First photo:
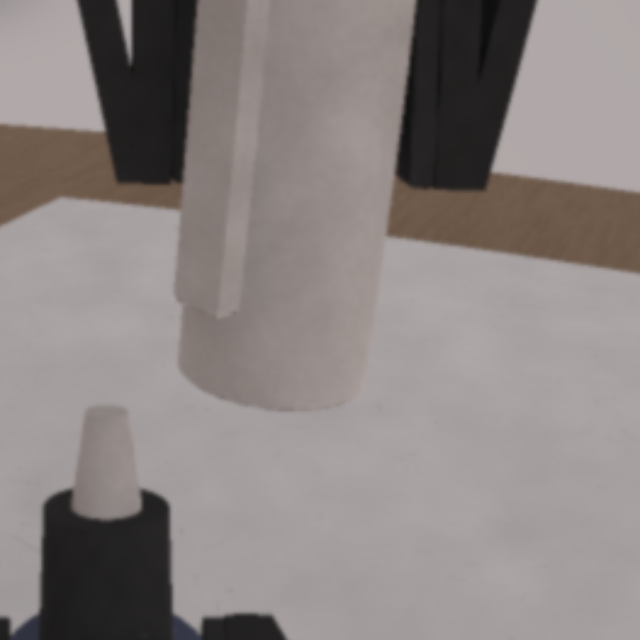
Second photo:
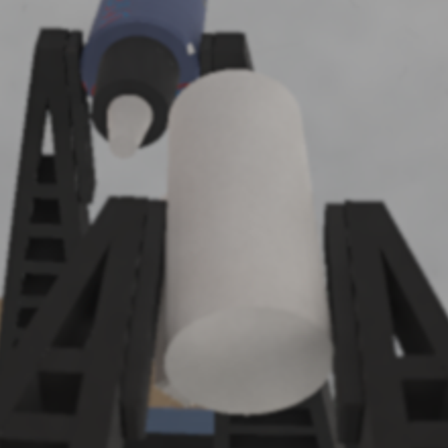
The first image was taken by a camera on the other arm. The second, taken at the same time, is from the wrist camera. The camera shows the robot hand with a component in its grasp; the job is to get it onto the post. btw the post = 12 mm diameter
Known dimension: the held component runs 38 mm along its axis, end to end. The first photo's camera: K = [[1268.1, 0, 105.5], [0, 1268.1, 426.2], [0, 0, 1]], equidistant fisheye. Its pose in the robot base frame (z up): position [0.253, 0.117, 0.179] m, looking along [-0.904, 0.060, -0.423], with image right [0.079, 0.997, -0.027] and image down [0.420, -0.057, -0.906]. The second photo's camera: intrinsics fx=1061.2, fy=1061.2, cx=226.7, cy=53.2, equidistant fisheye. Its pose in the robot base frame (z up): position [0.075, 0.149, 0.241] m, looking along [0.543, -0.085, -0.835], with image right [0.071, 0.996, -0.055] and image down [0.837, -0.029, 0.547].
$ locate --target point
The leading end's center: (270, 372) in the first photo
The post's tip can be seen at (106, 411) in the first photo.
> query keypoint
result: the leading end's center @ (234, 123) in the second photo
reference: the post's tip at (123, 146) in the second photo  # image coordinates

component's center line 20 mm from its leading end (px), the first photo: (296, 147)
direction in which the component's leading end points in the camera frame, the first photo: [-0.06, 0.90, 0.43]
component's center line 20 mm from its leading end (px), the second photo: (241, 234)
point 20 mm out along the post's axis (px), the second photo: (103, 237)
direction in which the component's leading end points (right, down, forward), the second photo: [-0.03, -0.56, 0.83]
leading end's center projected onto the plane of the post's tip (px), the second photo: (235, 115)
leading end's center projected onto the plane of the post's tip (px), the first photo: (269, 395)

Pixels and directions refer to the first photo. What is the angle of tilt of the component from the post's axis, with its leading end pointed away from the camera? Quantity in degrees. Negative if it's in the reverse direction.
8

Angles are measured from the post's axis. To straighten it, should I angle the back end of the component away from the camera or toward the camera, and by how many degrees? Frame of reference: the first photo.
Away from the camera, 8 degrees

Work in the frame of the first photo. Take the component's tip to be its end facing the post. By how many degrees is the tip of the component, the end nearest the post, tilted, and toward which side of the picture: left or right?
4° to the left

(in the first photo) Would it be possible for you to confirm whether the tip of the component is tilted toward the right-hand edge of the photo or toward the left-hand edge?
It is tilted toward the left-hand edge.

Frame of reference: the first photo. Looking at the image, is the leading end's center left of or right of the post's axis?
right

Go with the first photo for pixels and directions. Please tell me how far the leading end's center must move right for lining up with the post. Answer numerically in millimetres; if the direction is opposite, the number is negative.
-13.9

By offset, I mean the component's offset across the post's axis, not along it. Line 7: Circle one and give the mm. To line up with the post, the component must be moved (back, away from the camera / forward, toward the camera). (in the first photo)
Forward, toward the camera, 6.0 mm

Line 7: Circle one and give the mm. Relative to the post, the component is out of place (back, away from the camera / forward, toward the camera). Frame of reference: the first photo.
Back, away from the camera, 6.0 mm
